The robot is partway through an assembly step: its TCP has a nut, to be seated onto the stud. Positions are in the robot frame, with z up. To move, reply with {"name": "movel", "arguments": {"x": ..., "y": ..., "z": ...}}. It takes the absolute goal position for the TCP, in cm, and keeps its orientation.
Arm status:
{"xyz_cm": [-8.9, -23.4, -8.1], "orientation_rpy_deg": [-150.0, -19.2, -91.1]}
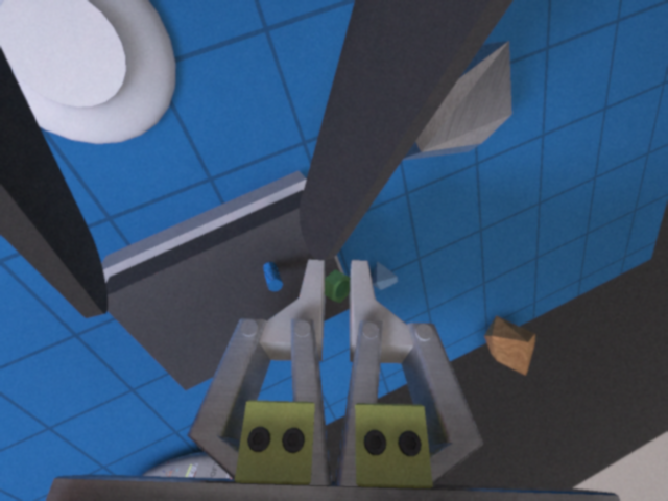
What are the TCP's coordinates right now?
[-8.9, -23.4, -8.1]
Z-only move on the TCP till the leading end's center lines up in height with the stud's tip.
{"name": "movel", "arguments": {"x": -8.9, "y": -23.4, "z": -9.9}}
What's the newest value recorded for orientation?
[-150.0, -19.2, -91.1]
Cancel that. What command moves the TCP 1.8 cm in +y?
{"name": "movel", "arguments": {"x": -8.9, "y": -21.6, "z": -8.1}}
